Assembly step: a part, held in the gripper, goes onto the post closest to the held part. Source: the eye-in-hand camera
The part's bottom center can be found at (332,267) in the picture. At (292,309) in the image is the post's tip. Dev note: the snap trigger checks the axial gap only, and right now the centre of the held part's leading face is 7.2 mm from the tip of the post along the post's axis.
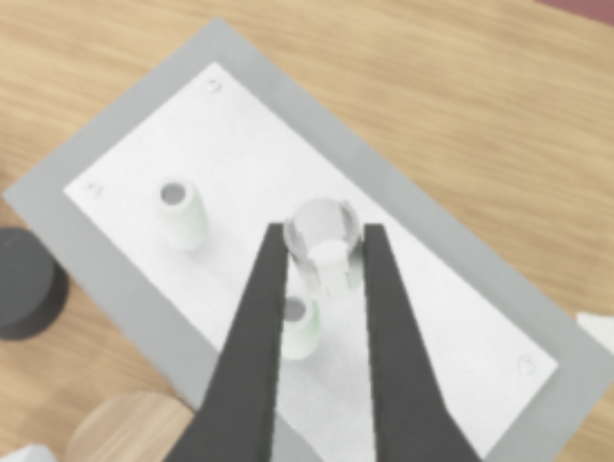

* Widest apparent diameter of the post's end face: 43 px
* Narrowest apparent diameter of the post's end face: 42 px
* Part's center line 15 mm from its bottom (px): (326,246)
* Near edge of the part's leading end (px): (333,301)
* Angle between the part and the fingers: 45 deg
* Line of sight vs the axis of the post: 14 deg
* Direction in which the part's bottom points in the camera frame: [0.08, 0.48, 0.87]
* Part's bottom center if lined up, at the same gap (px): (291,300)
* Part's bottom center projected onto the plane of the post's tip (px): (331,277)
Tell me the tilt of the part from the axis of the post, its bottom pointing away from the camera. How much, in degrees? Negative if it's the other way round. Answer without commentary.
0
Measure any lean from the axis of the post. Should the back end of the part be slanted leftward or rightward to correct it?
It should be slanted rightward.
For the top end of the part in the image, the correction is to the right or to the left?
right
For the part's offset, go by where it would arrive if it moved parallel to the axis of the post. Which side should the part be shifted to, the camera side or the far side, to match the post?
The camera side, 6.7 mm.
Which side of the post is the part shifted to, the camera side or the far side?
The far side, 6.7 mm.
